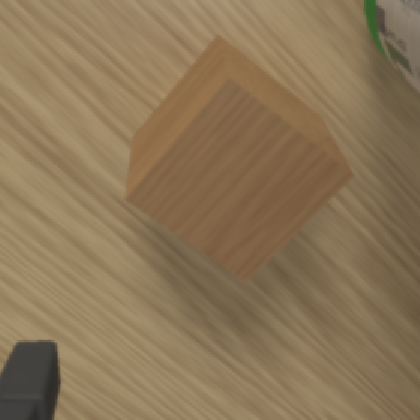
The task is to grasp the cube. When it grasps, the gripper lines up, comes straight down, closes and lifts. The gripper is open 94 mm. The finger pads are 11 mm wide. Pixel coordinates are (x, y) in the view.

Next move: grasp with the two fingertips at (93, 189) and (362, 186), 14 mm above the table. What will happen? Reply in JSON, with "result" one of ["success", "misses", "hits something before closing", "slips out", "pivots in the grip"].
{"result": "slips out"}
